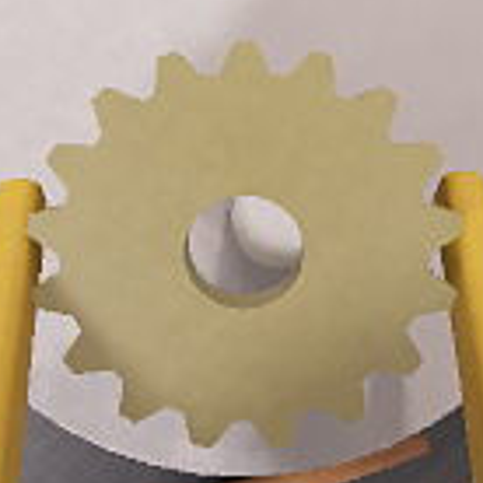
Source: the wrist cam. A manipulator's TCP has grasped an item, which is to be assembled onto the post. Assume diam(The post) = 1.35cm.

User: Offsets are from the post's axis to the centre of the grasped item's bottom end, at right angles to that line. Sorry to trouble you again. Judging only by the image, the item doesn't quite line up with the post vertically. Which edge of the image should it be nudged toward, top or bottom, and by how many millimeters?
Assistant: Top, 3 mm

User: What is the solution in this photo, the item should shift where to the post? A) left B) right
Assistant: B
